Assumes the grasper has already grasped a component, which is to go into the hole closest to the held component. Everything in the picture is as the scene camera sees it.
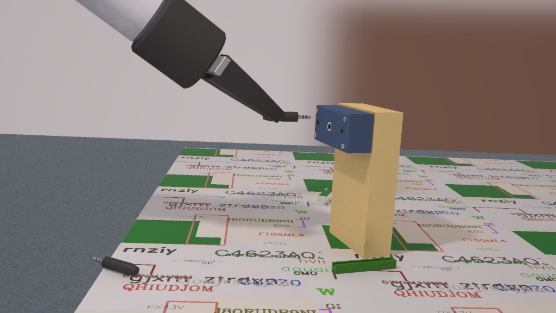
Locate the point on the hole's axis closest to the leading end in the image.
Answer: (311, 122)
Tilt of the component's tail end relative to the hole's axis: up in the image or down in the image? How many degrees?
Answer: Up, 1 degree
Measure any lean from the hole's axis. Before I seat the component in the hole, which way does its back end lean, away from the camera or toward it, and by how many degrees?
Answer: Away from the camera, by 7 degrees.
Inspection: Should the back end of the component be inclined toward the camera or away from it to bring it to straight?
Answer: The back end should be inclined 7° toward the camera.
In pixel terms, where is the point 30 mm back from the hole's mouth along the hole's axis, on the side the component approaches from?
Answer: (290, 122)
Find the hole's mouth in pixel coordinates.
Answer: (317, 122)
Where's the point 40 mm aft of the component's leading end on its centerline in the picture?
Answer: (271, 116)
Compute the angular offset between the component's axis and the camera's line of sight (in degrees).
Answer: 74 degrees
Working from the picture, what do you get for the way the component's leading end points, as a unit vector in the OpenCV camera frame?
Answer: [0.98, 0.00, 0.21]
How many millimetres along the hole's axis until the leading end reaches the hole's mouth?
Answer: 7 mm
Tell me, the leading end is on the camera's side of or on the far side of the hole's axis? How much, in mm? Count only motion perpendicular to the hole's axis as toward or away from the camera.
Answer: Can't tell exactly from this view: somewhere between 4 mm to the camera's side and 7 mm to the far side. I'd look again from closer, or from another side.
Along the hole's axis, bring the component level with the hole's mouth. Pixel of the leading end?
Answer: (316, 117)
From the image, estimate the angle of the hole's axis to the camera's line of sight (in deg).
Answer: 66 degrees
